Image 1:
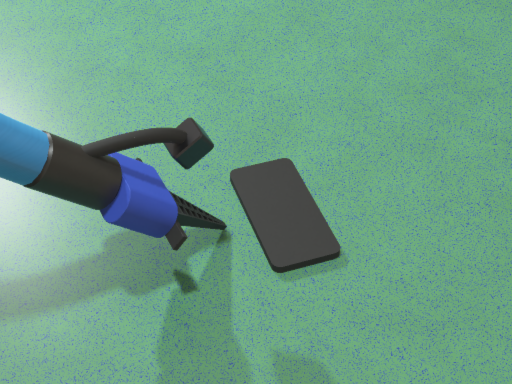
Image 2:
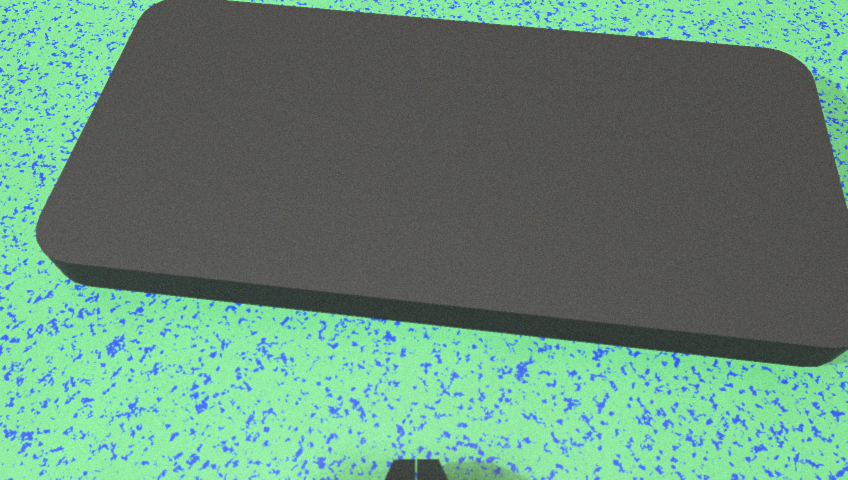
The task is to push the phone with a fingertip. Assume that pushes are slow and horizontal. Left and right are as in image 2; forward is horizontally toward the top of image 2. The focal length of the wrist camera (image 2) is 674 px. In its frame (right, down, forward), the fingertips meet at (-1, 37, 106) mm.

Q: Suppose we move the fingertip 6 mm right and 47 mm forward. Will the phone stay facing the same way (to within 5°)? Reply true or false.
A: true
